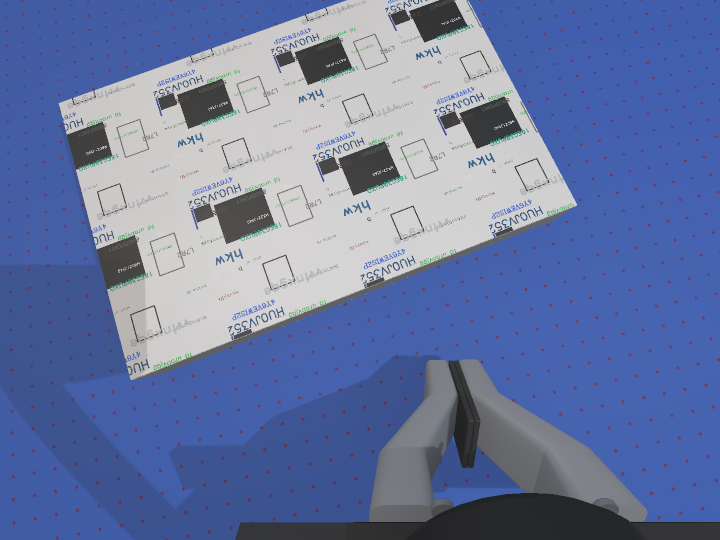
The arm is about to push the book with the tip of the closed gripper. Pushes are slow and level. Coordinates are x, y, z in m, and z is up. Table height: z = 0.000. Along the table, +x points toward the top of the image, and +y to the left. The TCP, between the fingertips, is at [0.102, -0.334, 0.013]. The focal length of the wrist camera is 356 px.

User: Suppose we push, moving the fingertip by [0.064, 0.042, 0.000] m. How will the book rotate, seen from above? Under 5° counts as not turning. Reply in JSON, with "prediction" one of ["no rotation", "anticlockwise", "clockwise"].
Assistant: {"prediction": "no rotation"}
